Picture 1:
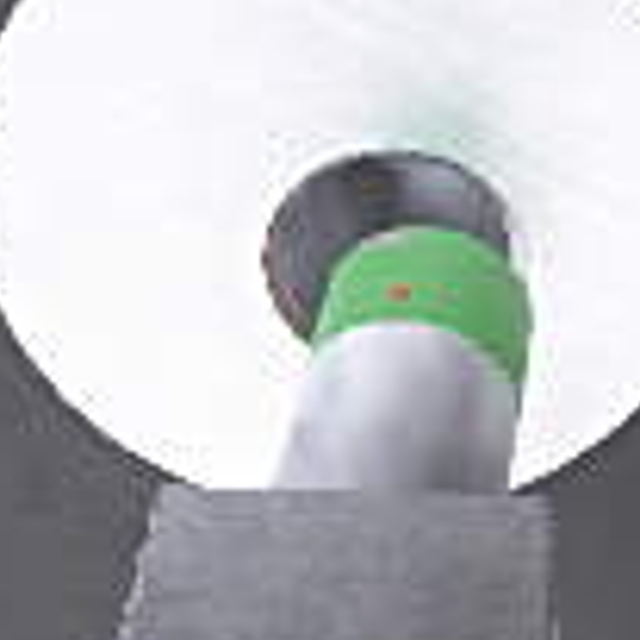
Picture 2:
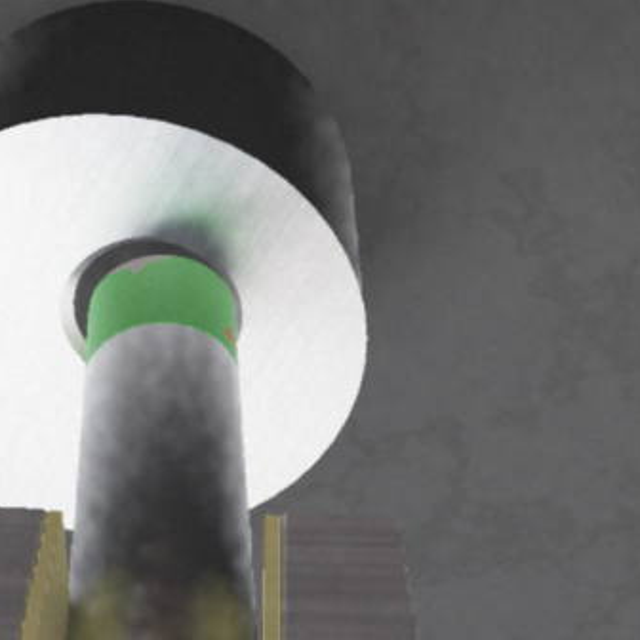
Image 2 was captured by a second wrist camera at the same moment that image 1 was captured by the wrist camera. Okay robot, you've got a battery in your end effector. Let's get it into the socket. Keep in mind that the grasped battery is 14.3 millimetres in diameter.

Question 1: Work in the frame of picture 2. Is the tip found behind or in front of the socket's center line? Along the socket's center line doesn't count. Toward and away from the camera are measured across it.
in front
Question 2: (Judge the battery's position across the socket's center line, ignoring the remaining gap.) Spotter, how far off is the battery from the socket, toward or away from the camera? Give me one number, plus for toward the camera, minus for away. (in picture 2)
+3 mm
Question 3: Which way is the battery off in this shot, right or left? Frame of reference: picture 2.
It's off to the right.
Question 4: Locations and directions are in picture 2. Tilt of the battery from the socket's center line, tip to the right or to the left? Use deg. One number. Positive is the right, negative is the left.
-5
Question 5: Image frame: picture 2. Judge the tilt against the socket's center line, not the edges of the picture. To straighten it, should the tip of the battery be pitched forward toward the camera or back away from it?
The tip should be pitched back away from the camera.
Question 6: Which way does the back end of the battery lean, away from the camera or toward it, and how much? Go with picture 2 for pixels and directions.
Away from the camera, 5 degrees.
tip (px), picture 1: [431, 310]
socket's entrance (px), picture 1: [395, 266]
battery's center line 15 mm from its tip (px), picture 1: [398, 458]
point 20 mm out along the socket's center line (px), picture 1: [376, 444]
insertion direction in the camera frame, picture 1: [0.03, -0.47, 0.88]
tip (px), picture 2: [162, 311]
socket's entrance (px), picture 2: [151, 315]
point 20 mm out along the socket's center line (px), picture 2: [132, 441]
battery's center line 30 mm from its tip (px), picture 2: [161, 548]
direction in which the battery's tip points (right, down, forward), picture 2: [-0.04, -0.55, 0.83]
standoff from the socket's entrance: 3 mm
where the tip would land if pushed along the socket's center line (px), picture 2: [164, 293]
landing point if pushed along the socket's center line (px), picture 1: [432, 285]
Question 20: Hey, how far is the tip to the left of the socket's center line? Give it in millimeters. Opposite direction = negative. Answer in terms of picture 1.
-3
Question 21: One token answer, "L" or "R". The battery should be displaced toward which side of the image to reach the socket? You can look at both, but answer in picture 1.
L
